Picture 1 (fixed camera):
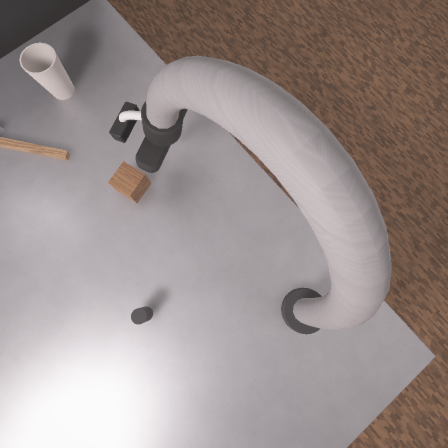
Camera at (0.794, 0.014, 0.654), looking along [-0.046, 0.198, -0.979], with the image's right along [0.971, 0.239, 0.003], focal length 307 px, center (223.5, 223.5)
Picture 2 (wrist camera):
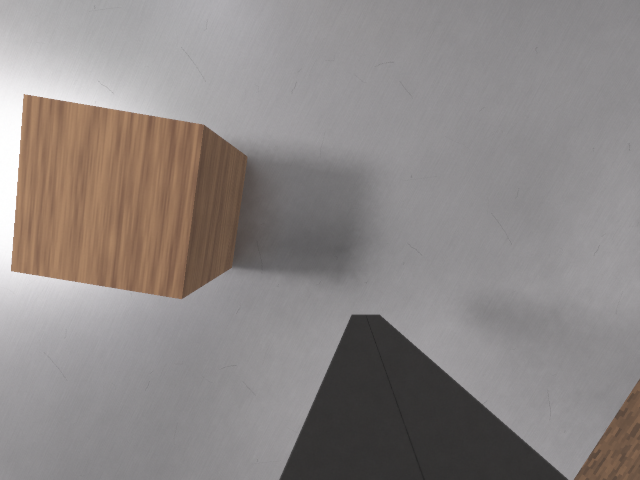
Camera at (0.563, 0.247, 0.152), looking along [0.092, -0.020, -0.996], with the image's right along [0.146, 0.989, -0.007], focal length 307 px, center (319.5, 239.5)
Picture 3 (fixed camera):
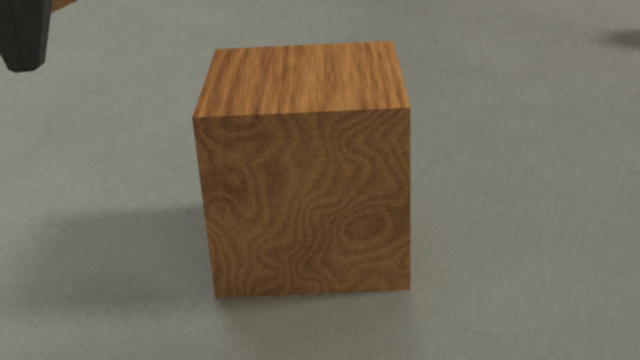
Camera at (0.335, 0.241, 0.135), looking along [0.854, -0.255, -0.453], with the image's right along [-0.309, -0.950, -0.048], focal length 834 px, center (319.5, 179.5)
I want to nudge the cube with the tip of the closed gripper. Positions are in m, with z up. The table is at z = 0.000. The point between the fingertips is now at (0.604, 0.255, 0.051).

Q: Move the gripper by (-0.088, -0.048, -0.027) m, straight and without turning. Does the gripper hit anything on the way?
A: Yes

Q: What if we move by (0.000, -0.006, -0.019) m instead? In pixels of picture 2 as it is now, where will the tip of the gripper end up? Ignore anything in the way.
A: (342, 312)

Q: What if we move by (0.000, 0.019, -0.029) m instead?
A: (398, 297)

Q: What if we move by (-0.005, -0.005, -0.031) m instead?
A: (341, 292)

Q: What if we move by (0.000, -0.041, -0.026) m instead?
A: (261, 318)
